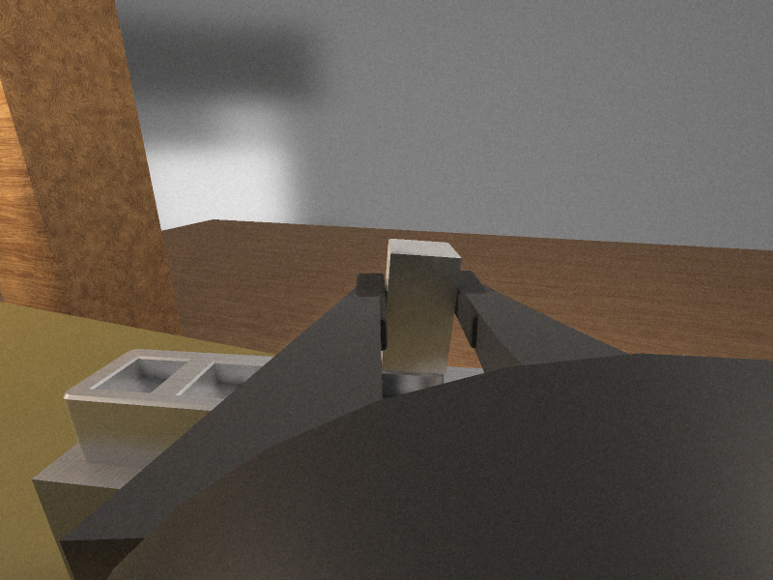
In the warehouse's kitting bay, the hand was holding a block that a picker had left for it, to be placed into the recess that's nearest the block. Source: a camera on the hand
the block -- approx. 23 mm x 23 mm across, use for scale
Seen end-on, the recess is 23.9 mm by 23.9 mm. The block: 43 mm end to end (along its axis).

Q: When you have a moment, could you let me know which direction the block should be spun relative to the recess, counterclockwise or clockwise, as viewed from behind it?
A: Clockwise
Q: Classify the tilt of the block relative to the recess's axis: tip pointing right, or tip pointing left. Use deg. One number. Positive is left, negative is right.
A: 5
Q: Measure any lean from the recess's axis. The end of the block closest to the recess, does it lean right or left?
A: It leans left.
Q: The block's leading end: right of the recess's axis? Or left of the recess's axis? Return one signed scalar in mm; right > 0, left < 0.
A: 0.9
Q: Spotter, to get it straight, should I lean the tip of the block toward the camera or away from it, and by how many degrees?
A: Away from the camera, 2°
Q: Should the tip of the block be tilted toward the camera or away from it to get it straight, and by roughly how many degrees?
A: Away from the camera, 2°
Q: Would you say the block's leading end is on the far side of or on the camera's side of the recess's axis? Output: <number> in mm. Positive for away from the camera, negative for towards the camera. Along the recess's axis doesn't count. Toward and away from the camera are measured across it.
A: 8.7
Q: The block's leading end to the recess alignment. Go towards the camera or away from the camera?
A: Towards
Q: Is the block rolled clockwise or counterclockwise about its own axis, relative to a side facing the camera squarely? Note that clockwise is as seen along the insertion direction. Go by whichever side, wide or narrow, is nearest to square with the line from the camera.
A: Counterclockwise
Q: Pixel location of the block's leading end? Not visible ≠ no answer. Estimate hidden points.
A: [411, 358]
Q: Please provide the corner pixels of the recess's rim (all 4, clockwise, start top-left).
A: [381, 371], [441, 375], [440, 413], [370, 407]
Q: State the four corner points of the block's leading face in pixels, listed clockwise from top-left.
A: [382, 343], [435, 346], [443, 374], [382, 370]
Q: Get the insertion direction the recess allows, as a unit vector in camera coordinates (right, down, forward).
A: [0.02, 0.94, 0.33]
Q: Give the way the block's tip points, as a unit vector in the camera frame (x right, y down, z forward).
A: [-0.08, 0.95, 0.30]
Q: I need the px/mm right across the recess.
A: 2.7
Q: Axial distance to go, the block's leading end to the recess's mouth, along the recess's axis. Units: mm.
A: 8.6 mm
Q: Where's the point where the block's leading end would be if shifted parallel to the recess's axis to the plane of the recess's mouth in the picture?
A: [410, 377]
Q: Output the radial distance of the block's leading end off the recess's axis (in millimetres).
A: 8.7 mm
